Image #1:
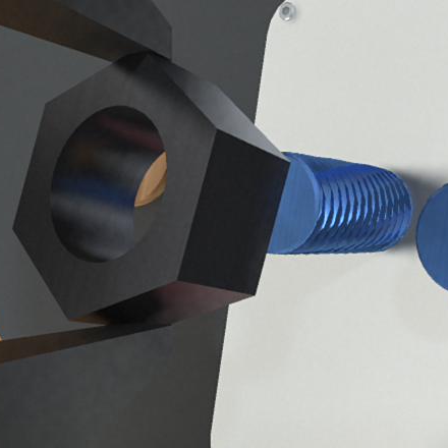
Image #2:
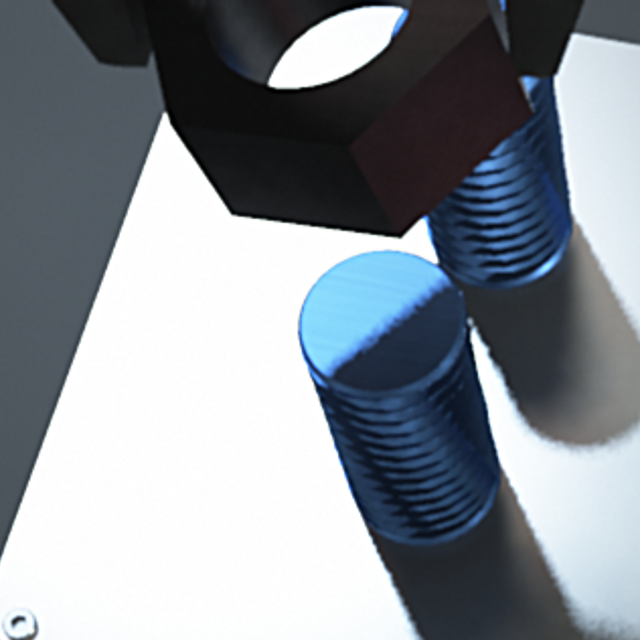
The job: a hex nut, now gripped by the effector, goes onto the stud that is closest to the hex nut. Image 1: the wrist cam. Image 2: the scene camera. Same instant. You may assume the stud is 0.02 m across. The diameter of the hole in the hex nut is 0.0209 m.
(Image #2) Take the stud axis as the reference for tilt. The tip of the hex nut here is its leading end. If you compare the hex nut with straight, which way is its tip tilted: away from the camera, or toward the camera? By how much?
Toward the camera, 3 degrees
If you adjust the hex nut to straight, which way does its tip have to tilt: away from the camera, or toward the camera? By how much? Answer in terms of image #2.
Away from the camera, 3 degrees
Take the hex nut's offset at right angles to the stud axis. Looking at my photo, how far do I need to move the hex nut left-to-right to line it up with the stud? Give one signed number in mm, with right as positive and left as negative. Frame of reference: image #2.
-4.4 mm
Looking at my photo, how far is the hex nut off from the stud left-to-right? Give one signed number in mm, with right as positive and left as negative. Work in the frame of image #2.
+4.4 mm
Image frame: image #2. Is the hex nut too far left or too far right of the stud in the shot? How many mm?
Right, 4.4 mm
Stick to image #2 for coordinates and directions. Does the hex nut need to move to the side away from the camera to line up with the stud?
No
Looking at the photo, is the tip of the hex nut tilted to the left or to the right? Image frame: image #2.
To the right.
